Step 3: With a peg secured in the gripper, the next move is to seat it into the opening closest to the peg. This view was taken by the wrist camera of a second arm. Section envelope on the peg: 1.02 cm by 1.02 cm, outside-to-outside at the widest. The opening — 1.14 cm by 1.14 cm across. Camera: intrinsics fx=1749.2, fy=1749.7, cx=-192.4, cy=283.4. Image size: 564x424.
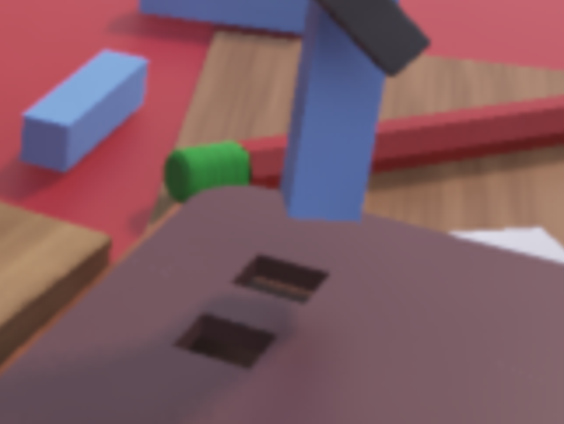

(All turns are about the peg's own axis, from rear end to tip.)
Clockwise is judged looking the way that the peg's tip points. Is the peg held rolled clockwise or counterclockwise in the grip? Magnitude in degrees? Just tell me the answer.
Clockwise, 0.6°

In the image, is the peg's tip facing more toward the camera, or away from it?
Away
